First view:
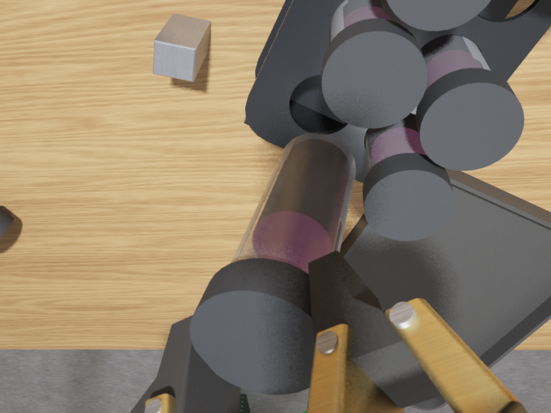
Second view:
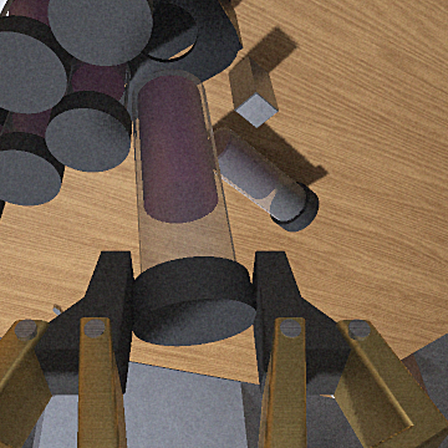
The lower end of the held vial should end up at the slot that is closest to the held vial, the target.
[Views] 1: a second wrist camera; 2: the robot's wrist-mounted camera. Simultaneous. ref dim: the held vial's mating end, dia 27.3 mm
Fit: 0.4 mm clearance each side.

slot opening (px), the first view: (322, 105)
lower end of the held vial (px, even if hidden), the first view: (317, 166)
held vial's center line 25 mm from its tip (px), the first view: (305, 203)
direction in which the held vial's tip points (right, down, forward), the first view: [0.22, -0.53, 0.82]
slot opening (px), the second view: (165, 34)
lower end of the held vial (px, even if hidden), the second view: (168, 96)
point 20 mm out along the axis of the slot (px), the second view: (165, 58)
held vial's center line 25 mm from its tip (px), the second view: (174, 147)
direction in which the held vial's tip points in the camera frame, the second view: [-0.11, -0.80, 0.59]
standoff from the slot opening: 46 mm
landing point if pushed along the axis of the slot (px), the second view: (168, 34)
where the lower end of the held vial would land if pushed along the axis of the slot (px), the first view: (319, 107)

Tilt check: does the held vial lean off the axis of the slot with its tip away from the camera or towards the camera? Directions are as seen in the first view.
away

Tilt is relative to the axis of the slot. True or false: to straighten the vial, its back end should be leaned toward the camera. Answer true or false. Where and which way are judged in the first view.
false

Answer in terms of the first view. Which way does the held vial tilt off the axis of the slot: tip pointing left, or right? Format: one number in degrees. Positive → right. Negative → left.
8
